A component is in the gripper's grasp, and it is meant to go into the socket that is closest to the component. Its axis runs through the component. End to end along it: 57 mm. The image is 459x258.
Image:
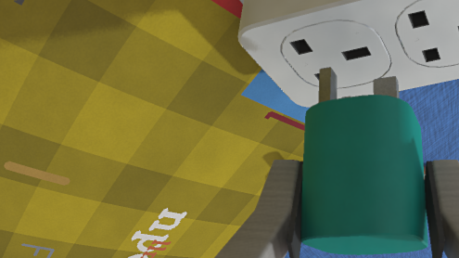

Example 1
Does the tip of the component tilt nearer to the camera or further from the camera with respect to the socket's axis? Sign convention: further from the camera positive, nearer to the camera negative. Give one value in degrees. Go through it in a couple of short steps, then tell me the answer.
Tip at (364, 82)
50 mm back along its center line: (367, 225)
If it were straight, that would be at (371, 223)
The difference has a component of 2.2 px further from the camera
At about 0.79 px/mm, that's 2.2 / 0.79 = 2.8 mm
Its back end leans asin(2.8 / 50) = 3° that way, so its tip points nearer to the camera
Final answer: -3

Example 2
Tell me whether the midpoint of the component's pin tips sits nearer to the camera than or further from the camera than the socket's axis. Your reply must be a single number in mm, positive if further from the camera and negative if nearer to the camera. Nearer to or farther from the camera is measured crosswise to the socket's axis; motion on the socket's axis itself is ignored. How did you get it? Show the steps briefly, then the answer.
Tip at (364, 82), socket at (337, 58)
Gap along the axis ≈ 12.5 mm
Pushed straight in, it lands at (363, 53)
Its miss has a component of 3.8 px nearer to the camera
Scale that way ≈ 1.58 px/mm
Offset = 3.8 / 1.58 = 2.4 mm
Final answer: -2.4

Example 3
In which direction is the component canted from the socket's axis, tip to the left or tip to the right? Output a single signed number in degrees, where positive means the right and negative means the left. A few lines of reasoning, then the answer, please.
Tip at (364, 82)
50 mm back along its center line: (367, 225)
If it were straight, that would be at (371, 223)
The difference has a component of 4.4 px to the left
At about 3.31 px/mm, that's 4.4 / 3.31 = 1.3 mm
Its back end leans asin(1.3 / 50) = 1° that way, so its tip points to the right
Final answer: 1

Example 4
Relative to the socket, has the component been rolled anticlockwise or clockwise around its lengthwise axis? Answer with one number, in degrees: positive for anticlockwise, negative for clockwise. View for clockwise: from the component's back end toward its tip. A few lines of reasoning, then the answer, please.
Across its tip, its midline runs from (333, 87) to (397, 77)
Matched to the socket, that would run from (334, 87) to (396, 77)
So it's rolled about 2° clockwise
Final answer: -2

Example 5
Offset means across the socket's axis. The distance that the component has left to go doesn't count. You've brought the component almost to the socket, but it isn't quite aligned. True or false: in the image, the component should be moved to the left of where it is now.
True

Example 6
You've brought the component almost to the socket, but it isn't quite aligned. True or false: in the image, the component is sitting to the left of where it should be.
False
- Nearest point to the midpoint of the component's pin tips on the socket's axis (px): (337, 86)
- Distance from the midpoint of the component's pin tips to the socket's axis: 10.0 mm
